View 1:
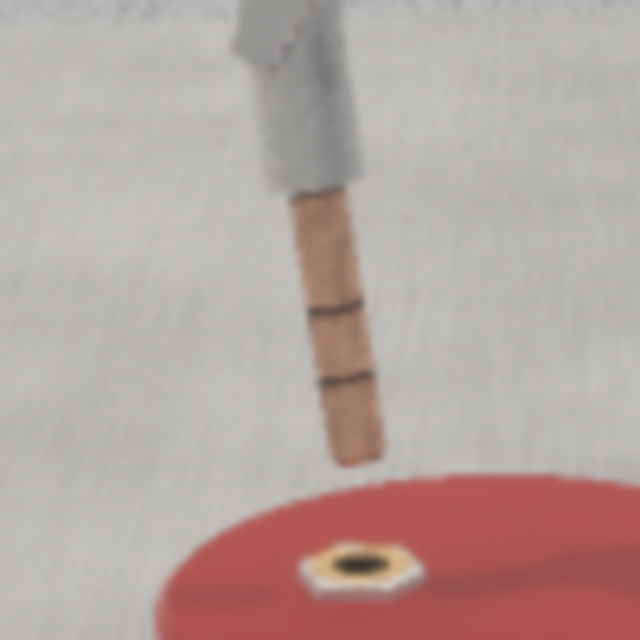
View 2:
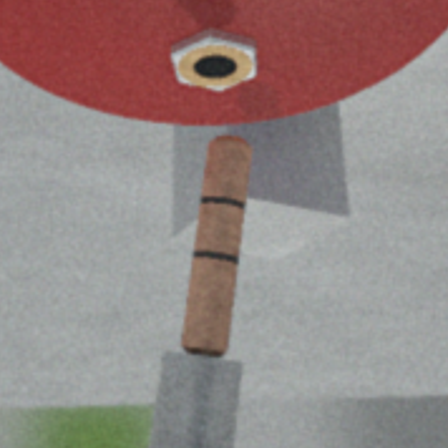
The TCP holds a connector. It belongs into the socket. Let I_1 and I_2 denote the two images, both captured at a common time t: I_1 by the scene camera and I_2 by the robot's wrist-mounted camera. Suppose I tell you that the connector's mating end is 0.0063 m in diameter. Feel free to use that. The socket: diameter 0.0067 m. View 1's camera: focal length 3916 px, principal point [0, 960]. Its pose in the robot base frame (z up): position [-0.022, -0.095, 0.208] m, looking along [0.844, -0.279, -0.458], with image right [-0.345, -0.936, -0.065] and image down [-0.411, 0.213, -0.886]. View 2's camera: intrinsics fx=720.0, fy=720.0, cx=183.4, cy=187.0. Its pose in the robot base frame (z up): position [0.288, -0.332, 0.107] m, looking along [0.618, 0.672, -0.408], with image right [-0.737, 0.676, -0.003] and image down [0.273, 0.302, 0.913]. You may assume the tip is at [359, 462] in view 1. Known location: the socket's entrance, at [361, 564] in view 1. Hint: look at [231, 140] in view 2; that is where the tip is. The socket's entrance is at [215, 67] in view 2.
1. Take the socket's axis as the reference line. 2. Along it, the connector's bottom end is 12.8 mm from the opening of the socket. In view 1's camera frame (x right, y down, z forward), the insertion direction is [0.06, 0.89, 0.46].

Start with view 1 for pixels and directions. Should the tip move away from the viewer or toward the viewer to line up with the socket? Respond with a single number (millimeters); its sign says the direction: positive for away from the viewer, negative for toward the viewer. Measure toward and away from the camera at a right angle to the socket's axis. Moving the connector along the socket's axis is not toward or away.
2.2
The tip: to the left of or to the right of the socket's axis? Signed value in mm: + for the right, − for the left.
0.1
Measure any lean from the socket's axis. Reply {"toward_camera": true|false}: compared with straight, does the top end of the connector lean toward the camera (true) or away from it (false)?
{"toward_camera": false}
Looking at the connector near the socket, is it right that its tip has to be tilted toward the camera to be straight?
No
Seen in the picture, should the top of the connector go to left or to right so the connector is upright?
right
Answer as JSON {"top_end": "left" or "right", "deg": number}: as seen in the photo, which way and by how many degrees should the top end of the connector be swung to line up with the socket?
{"top_end": "right", "deg": 7}
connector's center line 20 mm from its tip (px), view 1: [330, 279]
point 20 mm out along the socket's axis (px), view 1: [356, 392]
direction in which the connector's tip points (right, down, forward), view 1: [0.18, 0.95, 0.27]
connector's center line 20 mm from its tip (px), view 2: [212, 280]
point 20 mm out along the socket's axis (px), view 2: [217, 189]
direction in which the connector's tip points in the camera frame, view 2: [0.14, -0.96, 0.23]
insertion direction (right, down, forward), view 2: [0.00, -0.91, 0.41]
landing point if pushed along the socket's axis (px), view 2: [229, 64]
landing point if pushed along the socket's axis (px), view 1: [362, 572]
